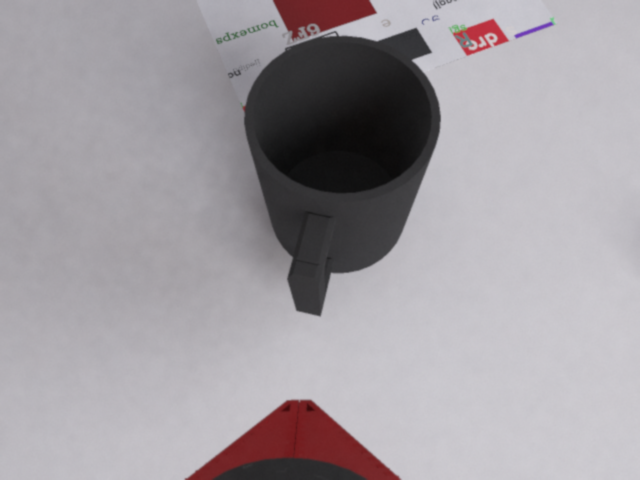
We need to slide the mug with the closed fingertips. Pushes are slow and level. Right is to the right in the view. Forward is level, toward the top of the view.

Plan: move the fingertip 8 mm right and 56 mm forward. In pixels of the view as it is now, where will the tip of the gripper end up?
[321, 262]

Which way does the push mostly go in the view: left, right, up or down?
up

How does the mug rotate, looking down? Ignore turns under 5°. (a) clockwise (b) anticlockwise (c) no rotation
c
